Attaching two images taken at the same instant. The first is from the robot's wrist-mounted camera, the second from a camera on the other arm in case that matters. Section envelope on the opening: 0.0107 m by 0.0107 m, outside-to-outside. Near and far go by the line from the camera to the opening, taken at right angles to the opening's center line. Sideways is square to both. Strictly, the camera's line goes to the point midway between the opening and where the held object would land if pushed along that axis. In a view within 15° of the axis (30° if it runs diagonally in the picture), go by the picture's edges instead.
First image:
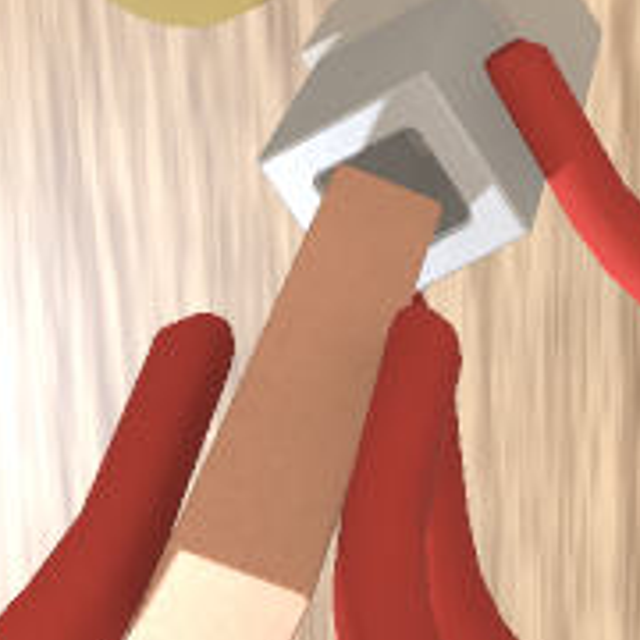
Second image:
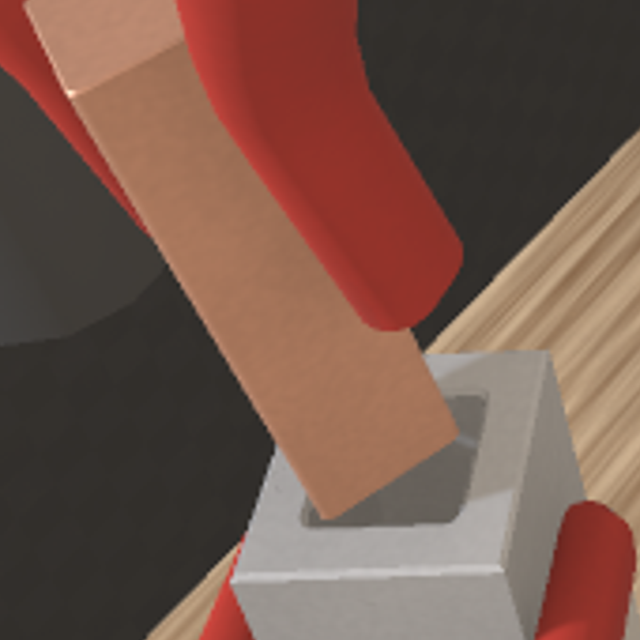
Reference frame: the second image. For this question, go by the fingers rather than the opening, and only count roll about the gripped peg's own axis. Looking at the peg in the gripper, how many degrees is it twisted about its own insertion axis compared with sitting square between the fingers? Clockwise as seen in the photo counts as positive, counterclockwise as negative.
28°
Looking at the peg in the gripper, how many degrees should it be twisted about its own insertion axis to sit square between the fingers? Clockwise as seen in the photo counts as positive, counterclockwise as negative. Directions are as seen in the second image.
-28°
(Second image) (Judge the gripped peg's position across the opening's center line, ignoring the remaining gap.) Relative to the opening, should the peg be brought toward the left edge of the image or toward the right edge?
It should be brought toward the right edge.
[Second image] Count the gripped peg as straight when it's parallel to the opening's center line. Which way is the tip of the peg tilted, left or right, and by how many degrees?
Right, 6 degrees
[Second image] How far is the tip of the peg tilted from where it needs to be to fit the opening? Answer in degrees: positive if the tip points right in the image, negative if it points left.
+6°
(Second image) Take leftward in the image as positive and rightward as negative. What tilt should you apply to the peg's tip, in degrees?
6°
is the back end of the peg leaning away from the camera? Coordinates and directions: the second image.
no
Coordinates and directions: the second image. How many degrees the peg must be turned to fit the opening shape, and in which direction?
36° clockwise
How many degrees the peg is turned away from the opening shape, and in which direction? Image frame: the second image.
36° counterclockwise
